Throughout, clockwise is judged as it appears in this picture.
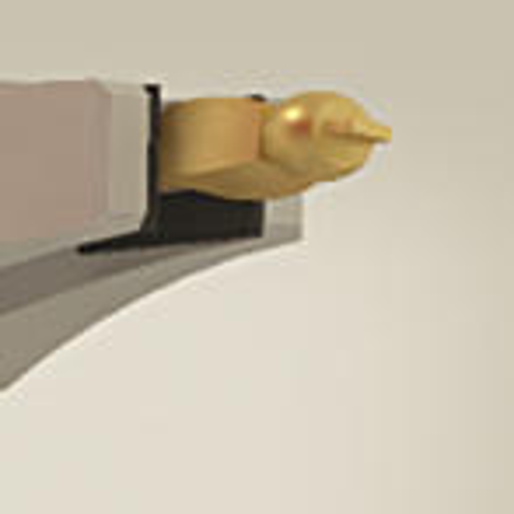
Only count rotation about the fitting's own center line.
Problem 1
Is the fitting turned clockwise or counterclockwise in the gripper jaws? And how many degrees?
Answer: Clockwise, 8.5°

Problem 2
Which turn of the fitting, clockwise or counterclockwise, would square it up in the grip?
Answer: Counterclockwise
